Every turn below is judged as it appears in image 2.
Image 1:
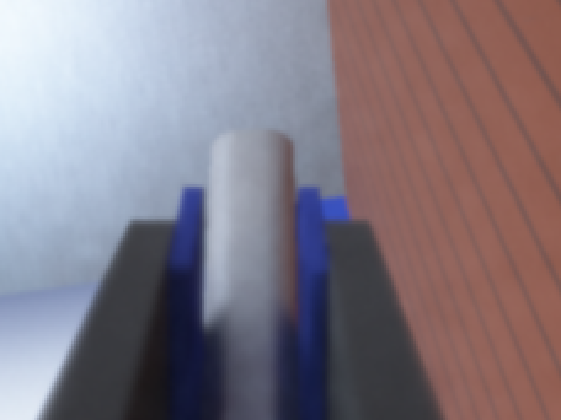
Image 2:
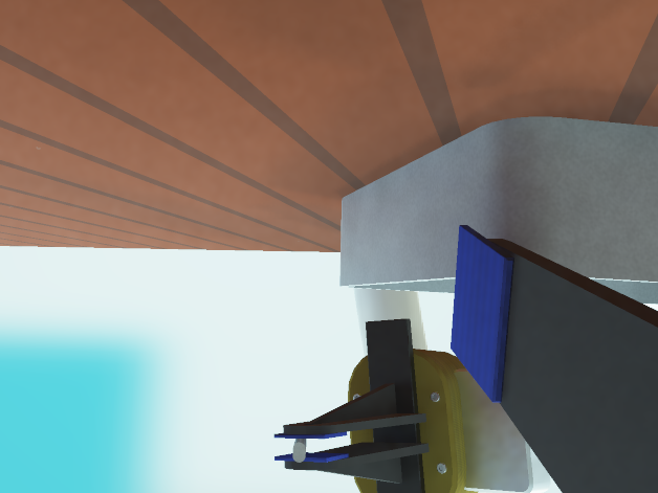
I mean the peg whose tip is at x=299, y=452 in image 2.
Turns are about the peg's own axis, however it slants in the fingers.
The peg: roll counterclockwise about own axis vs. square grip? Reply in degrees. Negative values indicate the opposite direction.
-5
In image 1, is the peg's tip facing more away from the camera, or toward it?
away
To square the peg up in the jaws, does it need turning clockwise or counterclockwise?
counterclockwise
